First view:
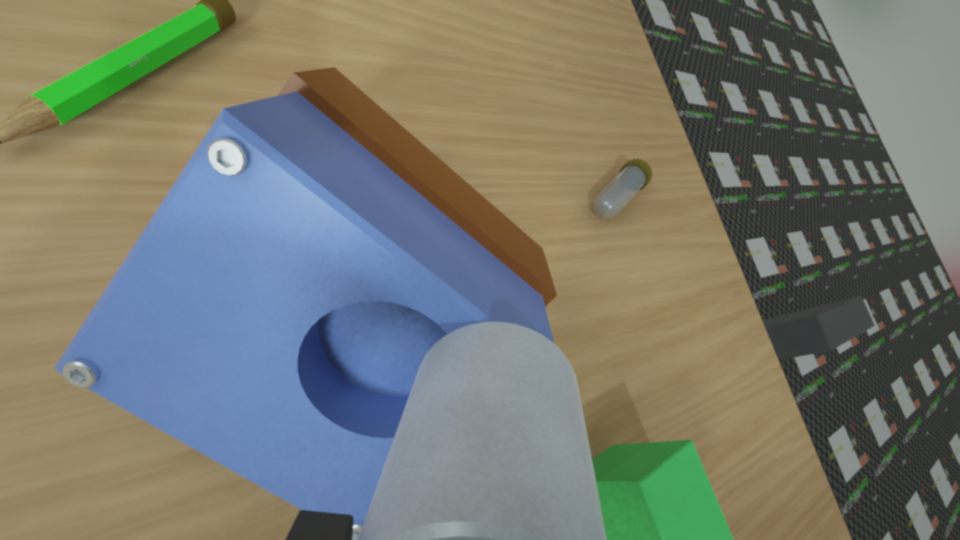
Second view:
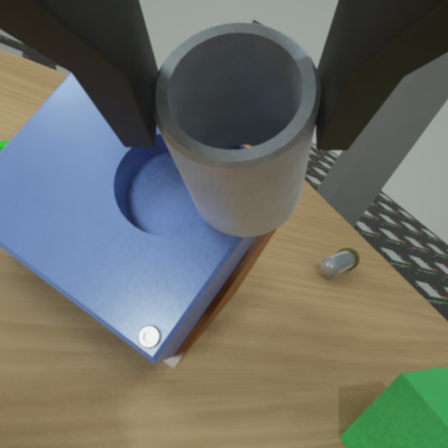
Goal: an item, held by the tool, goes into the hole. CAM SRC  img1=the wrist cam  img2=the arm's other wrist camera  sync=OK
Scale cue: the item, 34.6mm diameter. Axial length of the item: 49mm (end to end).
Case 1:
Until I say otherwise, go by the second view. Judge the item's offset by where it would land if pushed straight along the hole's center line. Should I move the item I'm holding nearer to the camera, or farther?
I should move it farther.

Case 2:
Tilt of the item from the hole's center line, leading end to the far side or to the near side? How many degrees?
near side, 3.4°

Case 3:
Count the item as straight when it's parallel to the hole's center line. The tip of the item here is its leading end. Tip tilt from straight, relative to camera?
3.4° toward the camera.

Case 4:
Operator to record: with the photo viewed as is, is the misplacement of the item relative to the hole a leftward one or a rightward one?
Rightward

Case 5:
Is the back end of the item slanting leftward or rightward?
It slants leftward.

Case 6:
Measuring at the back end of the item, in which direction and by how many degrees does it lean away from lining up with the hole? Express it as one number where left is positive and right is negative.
+4.1°
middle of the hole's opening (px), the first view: (380, 374)
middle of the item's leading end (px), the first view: (496, 395)
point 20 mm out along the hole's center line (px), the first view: (359, 442)
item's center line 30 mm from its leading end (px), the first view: (487, 508)
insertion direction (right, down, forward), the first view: [0.00, -0.41, 0.91]
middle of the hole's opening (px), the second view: (168, 182)
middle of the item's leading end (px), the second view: (246, 184)
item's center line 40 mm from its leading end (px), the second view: (237, 114)
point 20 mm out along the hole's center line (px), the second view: (157, 157)
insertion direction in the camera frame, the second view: [0.01, 0.25, 0.97]
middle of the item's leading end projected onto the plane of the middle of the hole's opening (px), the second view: (246, 185)
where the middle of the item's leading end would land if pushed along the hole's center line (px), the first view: (495, 389)
